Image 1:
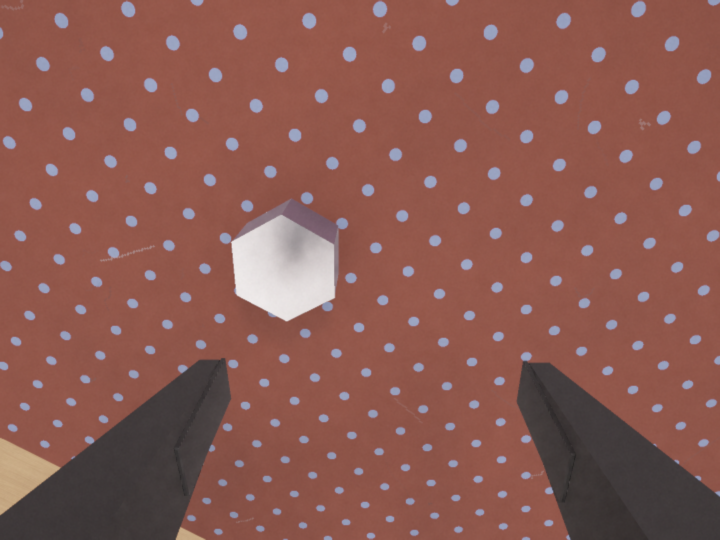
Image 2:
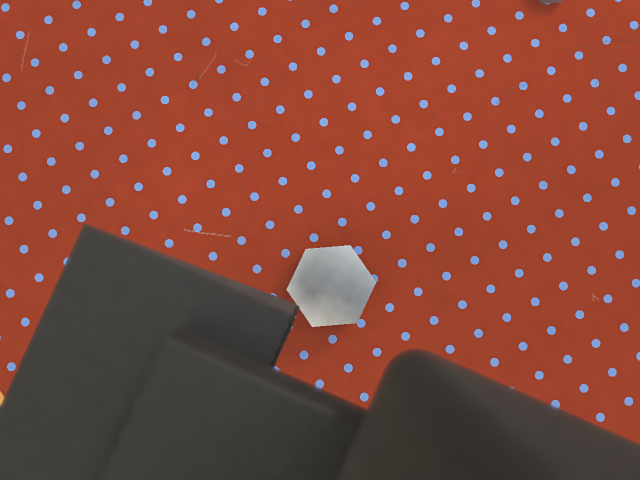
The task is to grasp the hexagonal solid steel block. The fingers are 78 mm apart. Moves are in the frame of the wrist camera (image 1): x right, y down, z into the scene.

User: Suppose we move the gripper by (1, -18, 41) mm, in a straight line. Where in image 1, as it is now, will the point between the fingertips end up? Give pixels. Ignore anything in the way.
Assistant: (372, 302)

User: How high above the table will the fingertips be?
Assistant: 15 mm

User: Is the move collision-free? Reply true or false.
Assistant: false
